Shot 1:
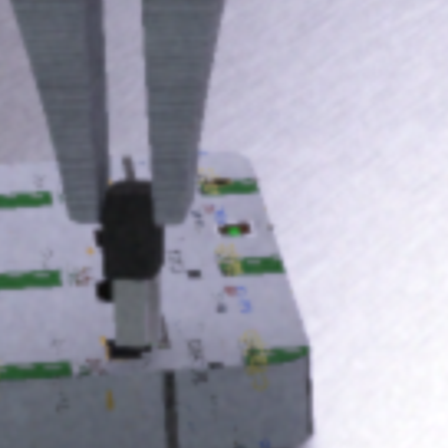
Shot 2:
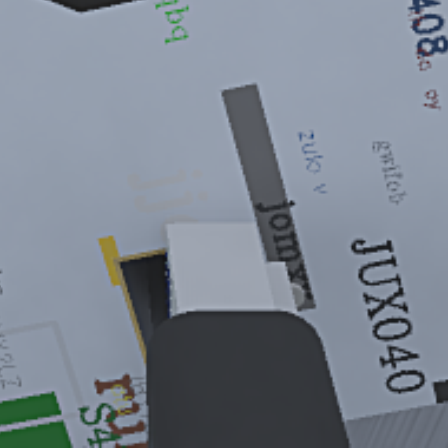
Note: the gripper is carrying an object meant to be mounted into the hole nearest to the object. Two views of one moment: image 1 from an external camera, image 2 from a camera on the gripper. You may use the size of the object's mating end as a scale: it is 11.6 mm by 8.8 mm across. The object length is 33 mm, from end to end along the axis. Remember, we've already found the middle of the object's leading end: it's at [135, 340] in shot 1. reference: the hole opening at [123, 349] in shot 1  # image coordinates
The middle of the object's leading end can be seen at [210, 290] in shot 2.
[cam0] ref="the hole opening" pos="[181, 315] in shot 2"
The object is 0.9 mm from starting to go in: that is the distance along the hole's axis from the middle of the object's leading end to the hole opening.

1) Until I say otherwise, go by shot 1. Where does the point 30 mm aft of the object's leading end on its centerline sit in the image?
[132, 202]
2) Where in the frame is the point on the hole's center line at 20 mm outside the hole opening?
[118, 260]
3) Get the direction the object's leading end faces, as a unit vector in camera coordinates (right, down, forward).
[0.03, 1.00, 0.09]
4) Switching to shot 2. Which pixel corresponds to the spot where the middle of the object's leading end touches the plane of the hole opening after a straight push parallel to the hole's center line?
[209, 282]
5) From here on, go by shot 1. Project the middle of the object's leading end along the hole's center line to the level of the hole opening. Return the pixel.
[135, 344]
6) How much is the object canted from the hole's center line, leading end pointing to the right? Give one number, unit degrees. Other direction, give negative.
-2.0
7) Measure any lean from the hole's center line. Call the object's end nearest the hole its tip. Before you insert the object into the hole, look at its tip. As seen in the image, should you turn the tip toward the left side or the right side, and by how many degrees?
The right side, 2.0 degrees
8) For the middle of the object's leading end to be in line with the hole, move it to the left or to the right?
Left
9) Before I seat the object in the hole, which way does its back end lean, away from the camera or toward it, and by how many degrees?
Away from the camera, by 6.9 degrees.
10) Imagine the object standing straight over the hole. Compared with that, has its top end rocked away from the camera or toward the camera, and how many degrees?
Away from the camera, 6.9 degrees.
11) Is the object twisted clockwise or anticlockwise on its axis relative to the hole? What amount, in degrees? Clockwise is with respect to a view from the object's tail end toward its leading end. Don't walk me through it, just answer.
Clockwise, 13.4°
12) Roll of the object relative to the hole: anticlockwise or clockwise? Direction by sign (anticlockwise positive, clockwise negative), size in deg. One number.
-13.4
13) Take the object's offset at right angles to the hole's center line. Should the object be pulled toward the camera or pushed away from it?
pulled
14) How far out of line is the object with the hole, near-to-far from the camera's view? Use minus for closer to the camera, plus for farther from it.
+2.6 mm
